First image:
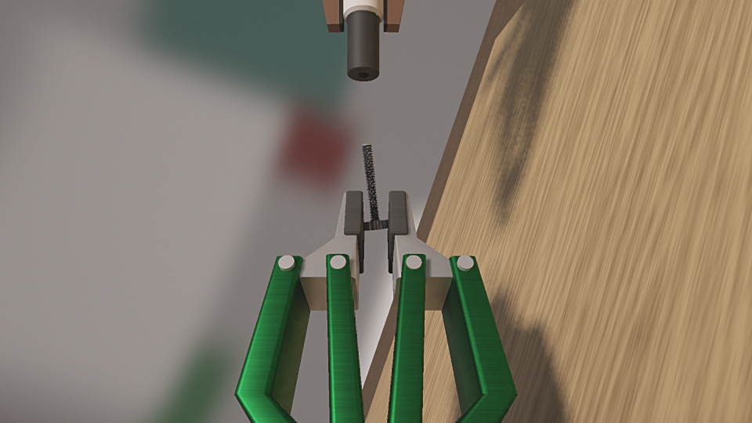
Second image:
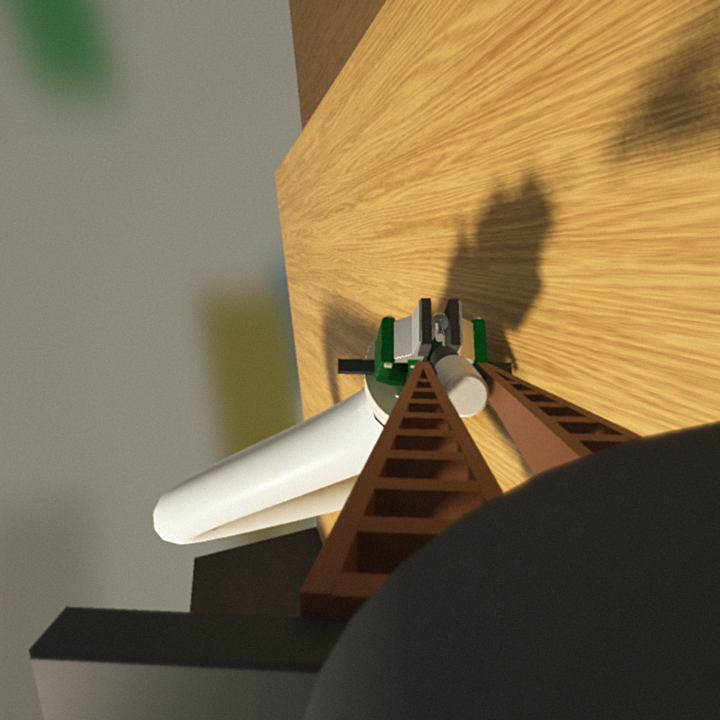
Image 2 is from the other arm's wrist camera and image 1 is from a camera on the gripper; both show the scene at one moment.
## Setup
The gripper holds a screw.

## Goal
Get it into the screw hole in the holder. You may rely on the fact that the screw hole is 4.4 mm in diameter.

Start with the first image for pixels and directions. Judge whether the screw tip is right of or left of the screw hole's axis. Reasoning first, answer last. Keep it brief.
Tip at [366, 144], screw hole at [363, 75]
Gap along the axis ≈ 24.4 mm
Pushed straight in, it lands at [366, 80]
Its miss has a component of 3.4 px right
Scale that way ≈ 2.73 px/mm
Offset = 3.4 / 2.73 = 1.2 mm
Answer: right
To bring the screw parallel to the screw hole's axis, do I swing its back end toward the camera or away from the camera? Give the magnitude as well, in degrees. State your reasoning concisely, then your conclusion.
If it were straight, the screw would be seen about 75° from end-on
It's seen about 80° from end-on
Its back end leans 80 - 75 = 5° away from the camera, so its tip points toward the camera
Answer: 5 deg toward
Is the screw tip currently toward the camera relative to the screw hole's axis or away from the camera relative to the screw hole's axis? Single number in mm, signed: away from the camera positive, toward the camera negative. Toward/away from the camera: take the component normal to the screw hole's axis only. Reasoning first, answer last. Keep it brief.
The first image: tip at [366, 144], screw hole at [363, 75]
The second image: tip at [439, 337], screw hole at [444, 359]
Let g be the gap along the axis, d the offset away from the first image's camera, and s the offset to the right in the first image
s ≈ 1.2 mm
In the first image it looks 23.9 mm out along the axis: 0.91 g + 0.42 d = 23.9
In the second image it looks 9.8 mm out along the axis: 0.29 g + 0.83 d - 0.49 s = 9.8
Solving: g = 24.4 mm, d = 4.0 mm
Answer: 4.0
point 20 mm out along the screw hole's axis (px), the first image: [363, 129]
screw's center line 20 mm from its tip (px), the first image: [372, 198]
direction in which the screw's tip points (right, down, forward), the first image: [-0.12, -0.99, -0.01]
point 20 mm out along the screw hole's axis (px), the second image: [438, 348]
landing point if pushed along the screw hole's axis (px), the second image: [448, 349]
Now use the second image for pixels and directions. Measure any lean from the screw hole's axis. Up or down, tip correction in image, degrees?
Up 5°
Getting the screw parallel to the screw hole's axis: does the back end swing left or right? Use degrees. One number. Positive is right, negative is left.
-7
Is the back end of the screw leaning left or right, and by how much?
Right, 7°
